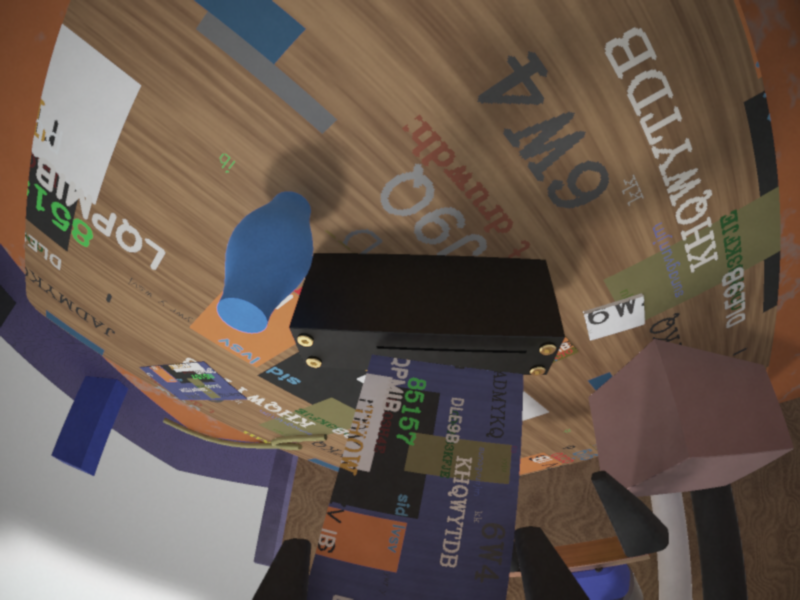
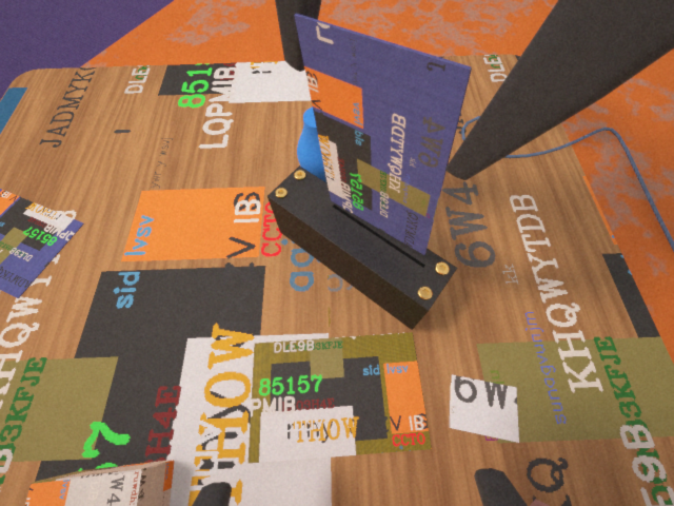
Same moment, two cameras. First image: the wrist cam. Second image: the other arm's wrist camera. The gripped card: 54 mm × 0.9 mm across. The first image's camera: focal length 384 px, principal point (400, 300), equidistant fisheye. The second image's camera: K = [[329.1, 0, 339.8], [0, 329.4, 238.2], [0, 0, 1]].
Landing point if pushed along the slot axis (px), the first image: (447, 349)
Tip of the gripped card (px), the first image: (447, 365)
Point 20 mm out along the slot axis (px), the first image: (452, 399)
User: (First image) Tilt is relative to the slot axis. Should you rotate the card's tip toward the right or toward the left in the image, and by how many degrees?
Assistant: Toward the left, 7°
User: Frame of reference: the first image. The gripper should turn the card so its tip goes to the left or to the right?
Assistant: So the tip goes to the left.
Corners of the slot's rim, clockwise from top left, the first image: (377, 345), (525, 350), (524, 353), (378, 348)
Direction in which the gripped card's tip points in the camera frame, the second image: [0.10, 0.52, 0.85]
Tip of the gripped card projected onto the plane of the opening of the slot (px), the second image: (373, 232)
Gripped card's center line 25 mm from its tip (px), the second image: (374, 191)
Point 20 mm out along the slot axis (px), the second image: (380, 213)
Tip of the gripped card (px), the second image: (375, 225)
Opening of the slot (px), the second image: (376, 234)
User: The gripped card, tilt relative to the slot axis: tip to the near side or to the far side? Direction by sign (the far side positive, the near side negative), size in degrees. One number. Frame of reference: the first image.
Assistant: 1
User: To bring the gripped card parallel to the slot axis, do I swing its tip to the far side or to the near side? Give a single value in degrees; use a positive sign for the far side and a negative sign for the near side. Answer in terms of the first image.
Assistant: -1
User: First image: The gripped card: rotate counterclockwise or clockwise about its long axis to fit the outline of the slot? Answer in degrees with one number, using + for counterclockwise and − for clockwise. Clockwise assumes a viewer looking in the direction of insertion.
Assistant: 0
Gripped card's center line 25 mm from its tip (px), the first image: (437, 430)
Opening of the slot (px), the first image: (452, 350)
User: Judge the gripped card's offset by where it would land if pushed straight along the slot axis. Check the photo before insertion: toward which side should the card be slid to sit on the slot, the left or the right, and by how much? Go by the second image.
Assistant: The right, 1.5 mm
